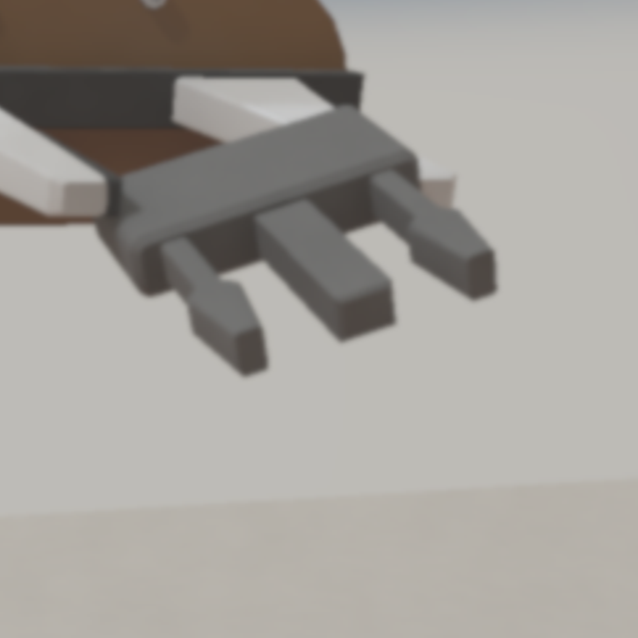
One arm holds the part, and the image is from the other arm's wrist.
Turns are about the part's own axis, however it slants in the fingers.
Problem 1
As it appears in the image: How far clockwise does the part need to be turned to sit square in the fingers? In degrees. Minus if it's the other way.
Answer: +18
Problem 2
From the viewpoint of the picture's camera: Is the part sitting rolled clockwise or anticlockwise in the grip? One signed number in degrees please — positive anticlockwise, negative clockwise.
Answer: +18
